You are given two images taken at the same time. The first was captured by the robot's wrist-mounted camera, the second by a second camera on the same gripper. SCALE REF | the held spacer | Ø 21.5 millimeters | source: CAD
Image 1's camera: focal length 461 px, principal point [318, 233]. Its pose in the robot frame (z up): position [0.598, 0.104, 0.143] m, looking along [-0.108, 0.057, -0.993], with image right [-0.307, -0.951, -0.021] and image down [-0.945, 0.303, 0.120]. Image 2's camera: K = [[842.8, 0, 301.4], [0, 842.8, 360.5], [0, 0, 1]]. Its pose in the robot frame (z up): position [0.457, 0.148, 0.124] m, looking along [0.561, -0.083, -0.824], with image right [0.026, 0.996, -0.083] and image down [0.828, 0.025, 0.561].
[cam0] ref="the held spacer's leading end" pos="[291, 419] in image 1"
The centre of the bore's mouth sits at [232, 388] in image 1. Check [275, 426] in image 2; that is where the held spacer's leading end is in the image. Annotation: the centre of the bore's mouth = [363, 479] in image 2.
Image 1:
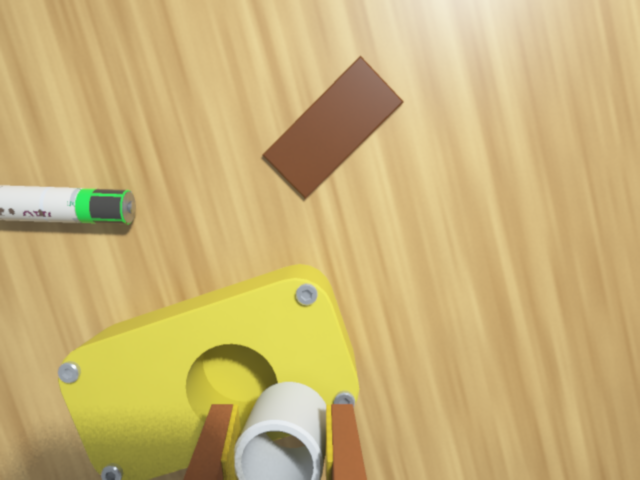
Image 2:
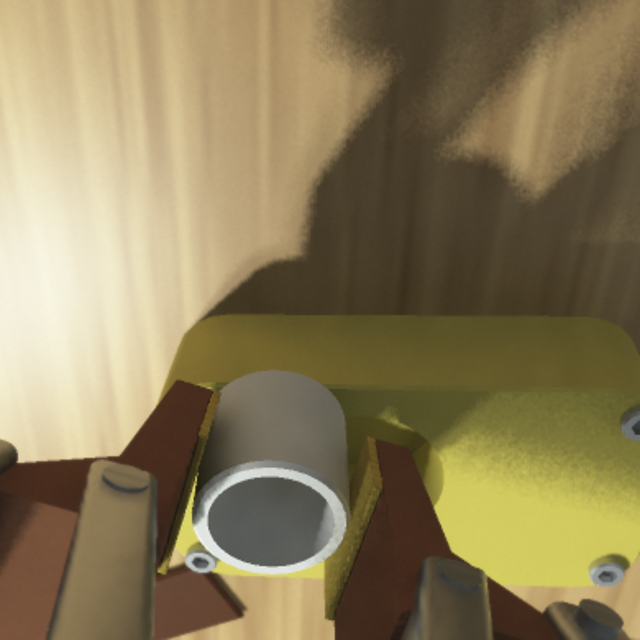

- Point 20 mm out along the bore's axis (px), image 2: [360, 573]
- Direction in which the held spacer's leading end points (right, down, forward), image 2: [0.00, -0.58, 0.82]
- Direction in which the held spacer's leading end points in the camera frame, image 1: [0.10, -0.13, 0.99]
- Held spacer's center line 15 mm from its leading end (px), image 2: [272, 495]
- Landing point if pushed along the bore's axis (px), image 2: [277, 417]

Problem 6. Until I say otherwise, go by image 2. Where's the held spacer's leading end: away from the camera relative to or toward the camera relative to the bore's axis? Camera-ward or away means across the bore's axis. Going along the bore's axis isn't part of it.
Toward

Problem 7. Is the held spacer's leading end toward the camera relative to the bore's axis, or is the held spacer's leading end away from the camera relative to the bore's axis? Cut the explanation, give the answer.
Toward
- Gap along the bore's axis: 2 mm
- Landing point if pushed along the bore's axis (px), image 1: [291, 414]
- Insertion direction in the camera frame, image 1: [0.02, -0.12, 0.99]
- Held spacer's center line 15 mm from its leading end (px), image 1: [281, 451]

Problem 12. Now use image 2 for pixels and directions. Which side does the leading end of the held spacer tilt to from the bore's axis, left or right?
Left

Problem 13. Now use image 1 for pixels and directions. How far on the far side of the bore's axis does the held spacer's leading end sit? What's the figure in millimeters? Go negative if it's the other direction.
2

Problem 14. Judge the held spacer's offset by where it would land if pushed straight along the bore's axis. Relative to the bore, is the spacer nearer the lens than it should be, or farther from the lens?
Farther
